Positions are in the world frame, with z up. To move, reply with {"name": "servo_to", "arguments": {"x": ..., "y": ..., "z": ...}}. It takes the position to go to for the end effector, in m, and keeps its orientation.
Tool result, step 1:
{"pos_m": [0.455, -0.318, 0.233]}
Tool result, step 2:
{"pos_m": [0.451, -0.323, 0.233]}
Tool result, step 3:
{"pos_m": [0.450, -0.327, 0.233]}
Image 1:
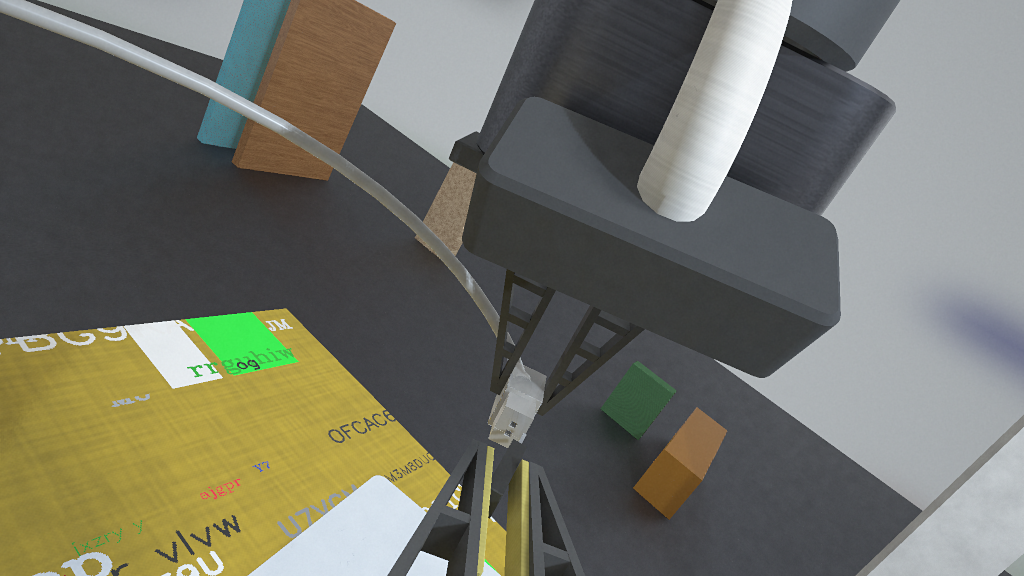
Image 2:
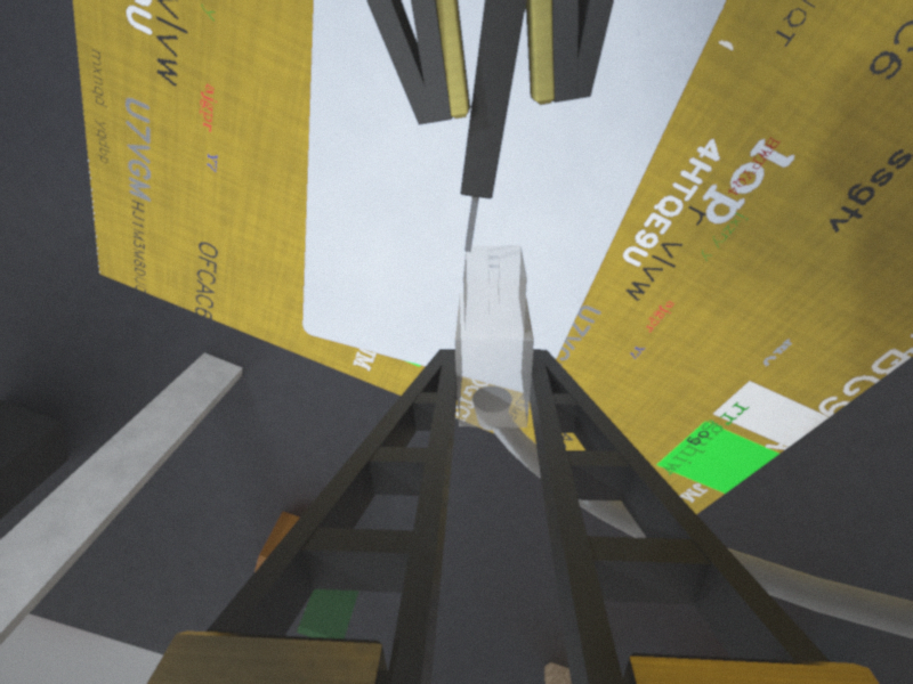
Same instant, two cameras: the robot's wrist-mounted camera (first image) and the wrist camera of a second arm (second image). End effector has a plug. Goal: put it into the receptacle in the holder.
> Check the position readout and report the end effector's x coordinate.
0.450 m
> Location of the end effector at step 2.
[0.451, -0.323, 0.233]
